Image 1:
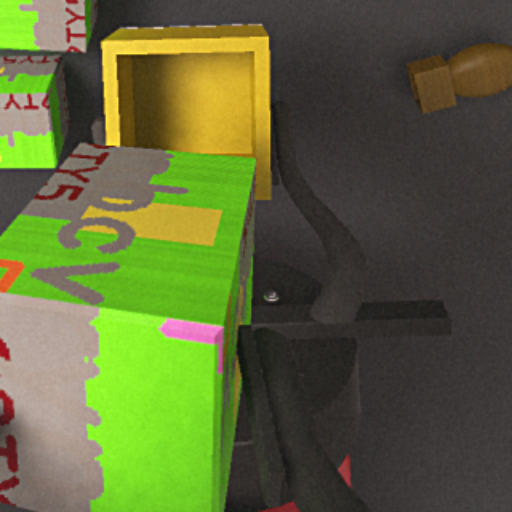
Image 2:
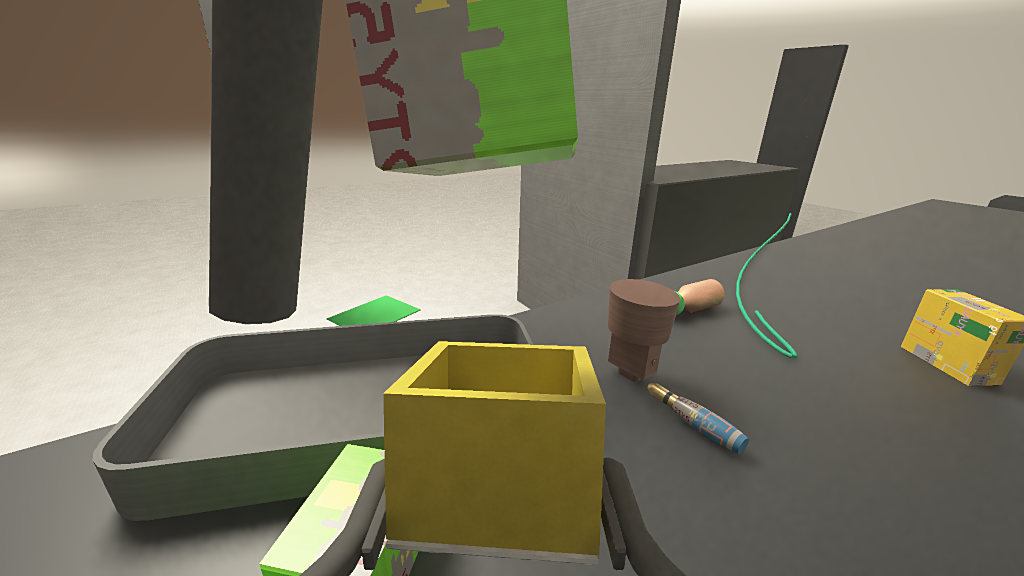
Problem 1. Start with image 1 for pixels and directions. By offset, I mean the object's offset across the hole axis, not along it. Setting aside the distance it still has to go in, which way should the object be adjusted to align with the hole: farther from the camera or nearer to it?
Nearer
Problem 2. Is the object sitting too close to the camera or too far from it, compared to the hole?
Too far
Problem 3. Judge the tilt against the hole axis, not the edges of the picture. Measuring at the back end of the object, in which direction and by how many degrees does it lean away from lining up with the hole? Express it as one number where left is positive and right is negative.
+5.7°
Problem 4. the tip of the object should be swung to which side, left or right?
left
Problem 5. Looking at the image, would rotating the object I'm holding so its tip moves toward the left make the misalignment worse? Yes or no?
No
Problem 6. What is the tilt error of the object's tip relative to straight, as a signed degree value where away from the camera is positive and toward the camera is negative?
-7.7°
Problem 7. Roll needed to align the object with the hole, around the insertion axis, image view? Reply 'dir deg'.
ccw 2.8
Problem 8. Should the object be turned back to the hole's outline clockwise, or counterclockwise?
counterclockwise
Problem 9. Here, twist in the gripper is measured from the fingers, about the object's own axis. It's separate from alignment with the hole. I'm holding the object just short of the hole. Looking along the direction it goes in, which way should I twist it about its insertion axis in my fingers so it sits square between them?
Clockwise
